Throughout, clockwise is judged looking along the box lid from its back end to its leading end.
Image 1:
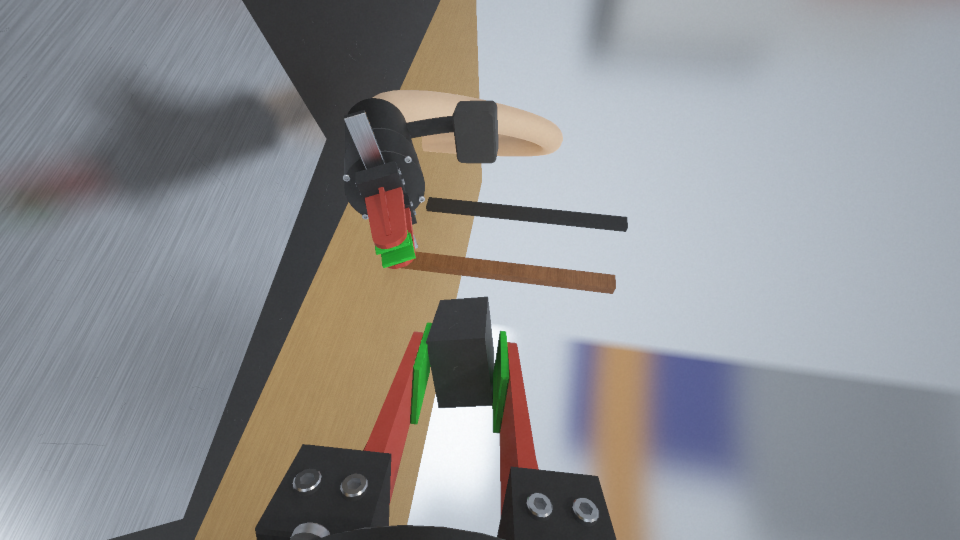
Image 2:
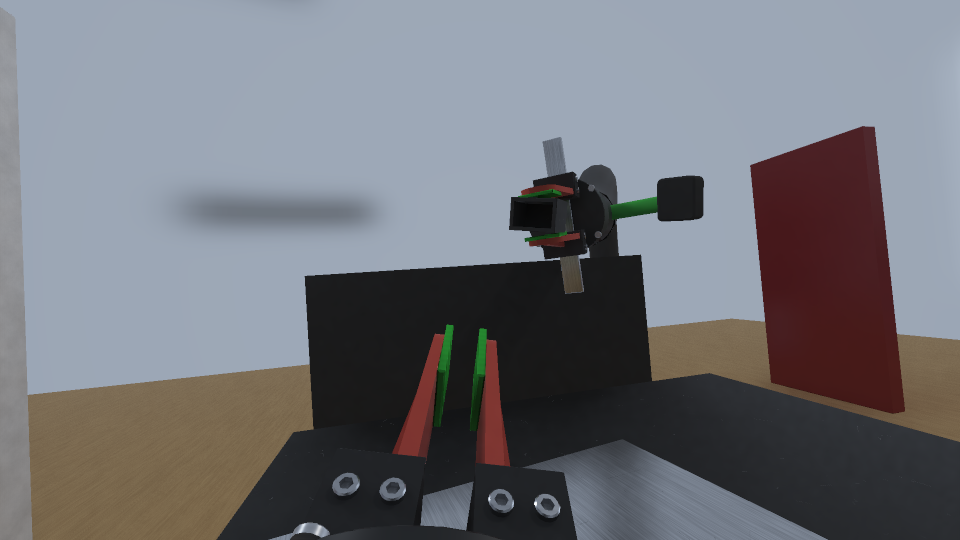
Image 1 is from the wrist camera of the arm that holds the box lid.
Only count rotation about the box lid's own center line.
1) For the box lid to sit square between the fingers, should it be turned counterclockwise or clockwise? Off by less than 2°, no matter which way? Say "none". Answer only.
clockwise
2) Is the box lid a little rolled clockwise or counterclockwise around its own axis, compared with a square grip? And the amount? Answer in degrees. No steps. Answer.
counterclockwise, 13°
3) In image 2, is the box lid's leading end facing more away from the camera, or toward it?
toward
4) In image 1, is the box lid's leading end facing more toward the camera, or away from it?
away
